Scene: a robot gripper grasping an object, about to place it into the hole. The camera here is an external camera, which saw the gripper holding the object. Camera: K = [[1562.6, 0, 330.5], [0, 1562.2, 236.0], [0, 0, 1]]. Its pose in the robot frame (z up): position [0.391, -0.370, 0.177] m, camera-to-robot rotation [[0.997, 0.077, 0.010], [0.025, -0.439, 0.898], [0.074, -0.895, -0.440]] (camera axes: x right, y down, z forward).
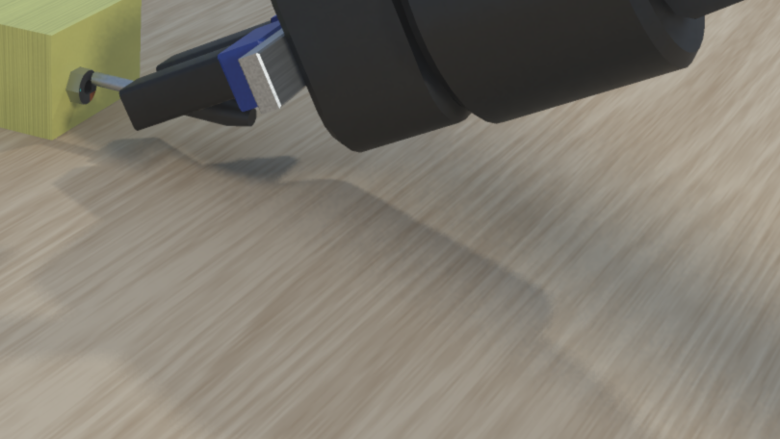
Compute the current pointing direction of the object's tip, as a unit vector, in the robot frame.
[-0.91, 0.40, 0.00]
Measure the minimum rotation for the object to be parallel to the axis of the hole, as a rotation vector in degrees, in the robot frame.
[0, 0, 2]
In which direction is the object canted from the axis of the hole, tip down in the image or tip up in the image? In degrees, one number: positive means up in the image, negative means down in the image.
1
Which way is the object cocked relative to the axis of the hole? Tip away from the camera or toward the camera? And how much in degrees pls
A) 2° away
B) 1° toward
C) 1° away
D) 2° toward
A
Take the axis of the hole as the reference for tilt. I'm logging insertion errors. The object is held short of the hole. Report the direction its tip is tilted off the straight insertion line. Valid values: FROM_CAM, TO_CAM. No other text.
FROM_CAM
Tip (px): (93, 77)
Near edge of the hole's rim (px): (84, 86)
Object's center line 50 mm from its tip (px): (248, 116)
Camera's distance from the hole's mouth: 45.5 cm
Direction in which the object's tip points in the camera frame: [-0.90, -0.25, 0.36]
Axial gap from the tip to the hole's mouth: 1.7 mm
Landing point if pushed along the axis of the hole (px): (88, 76)
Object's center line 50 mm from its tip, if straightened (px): (251, 114)
